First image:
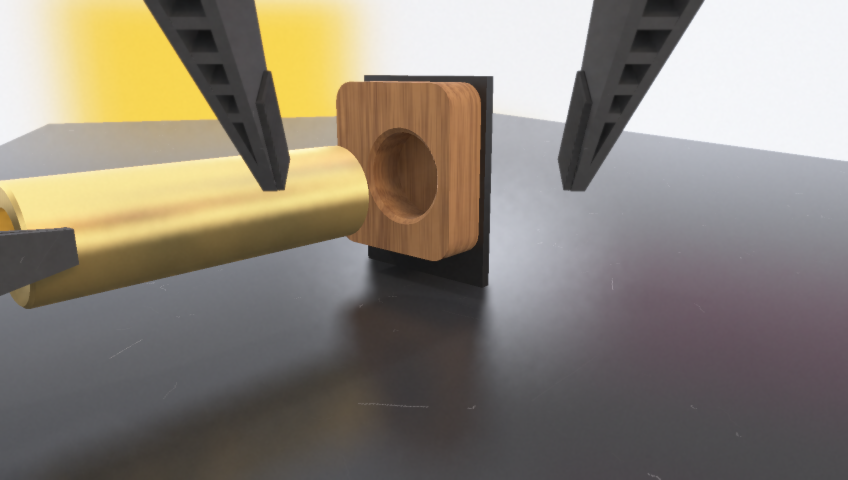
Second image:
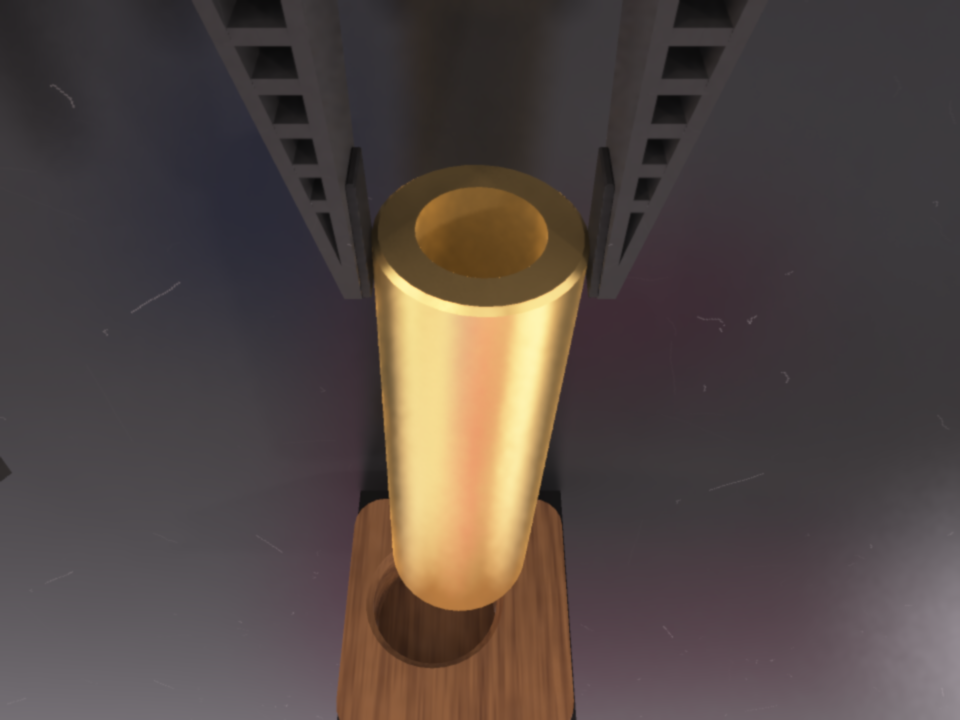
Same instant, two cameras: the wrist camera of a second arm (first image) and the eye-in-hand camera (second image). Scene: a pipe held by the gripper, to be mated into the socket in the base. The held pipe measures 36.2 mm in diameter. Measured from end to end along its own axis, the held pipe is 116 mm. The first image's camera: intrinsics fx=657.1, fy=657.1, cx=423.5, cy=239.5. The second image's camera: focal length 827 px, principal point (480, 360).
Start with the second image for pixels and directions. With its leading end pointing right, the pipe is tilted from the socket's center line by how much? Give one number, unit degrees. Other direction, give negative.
-3
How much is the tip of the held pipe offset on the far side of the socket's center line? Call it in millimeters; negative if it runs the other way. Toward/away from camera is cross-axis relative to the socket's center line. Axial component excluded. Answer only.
2.5
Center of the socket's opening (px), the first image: (400, 176)
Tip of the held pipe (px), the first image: (338, 191)
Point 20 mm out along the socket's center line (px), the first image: (366, 182)
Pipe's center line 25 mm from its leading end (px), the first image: (286, 200)
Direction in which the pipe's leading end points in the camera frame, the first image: [0.70, -0.18, 0.69]
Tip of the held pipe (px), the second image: (459, 546)
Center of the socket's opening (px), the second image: (434, 598)
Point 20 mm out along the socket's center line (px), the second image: (431, 570)
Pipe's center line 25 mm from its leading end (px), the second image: (462, 501)
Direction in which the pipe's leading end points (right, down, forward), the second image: [-0.05, 0.62, 0.78]
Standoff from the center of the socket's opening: 27.9 mm
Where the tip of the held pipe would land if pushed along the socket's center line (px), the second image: (461, 588)
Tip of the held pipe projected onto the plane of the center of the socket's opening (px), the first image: (387, 182)
